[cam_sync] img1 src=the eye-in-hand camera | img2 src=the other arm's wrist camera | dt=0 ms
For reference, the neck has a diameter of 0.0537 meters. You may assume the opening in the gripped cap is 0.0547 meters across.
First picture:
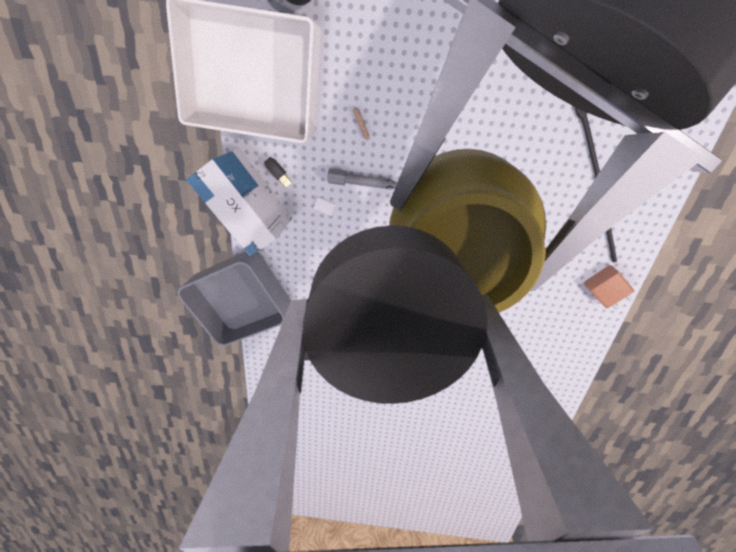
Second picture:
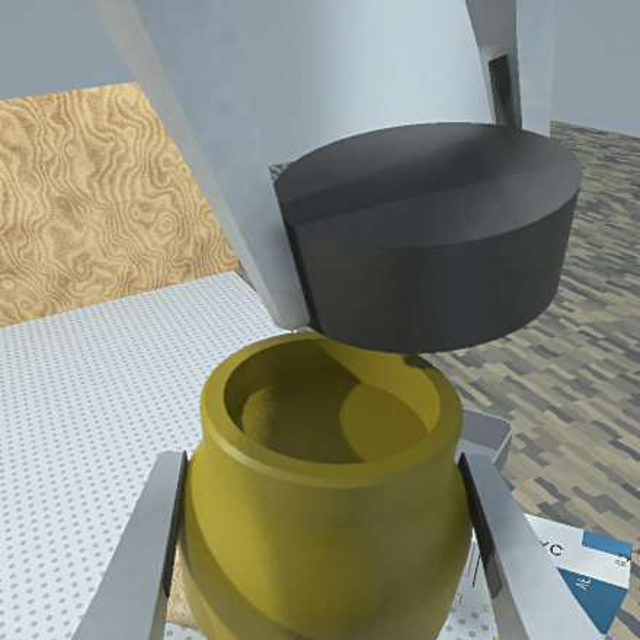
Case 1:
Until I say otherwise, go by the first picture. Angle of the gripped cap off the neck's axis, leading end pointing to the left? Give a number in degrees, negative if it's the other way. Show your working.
Leading end at (389, 301)
20 mm back along its center line: (394, 331)
If it were straight, that would be at (383, 330)
The difference has a component of 11.1 px to the right
At about 3.06 px/mm, that's 11.1 / 3.06 = 3.6 mm
Its back end leans asin(3.6 / 20) = 10° that way, so its leading end points to the left
So: 10
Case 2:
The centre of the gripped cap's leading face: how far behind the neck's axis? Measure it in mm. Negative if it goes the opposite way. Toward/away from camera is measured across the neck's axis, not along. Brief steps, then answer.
The first picture: leading end at (389, 301), neck at (471, 260)
The second picture: leading end at (416, 274), neck at (331, 392)
Let g be the gap along the axis, d the offset away from the first picture's camera, and s the offset to the right in the first picture
s ≈ -30.8 mm
In the first picture it looks 6.9 mm out along the axis: 0.4 g + 0.88 d + 0.24 s = 6.9
In the second picture it looks 27.7 mm out along the axis: 0.82 g + 0.43 d - 0.38 s = 27.7
Solving: g = 14.4 mm, d = 9.7 mm
So: 9.7
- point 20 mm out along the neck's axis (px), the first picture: (477, 283)
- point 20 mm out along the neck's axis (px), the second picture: (338, 302)
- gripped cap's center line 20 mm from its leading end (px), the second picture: (418, 184)
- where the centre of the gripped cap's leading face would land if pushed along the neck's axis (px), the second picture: (406, 332)
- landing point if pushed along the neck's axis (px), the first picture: (392, 283)
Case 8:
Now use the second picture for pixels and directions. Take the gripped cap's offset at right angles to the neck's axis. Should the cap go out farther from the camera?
No
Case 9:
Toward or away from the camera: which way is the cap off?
Away from the camera
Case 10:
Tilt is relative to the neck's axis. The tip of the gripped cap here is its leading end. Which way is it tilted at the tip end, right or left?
right
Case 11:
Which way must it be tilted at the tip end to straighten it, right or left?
left
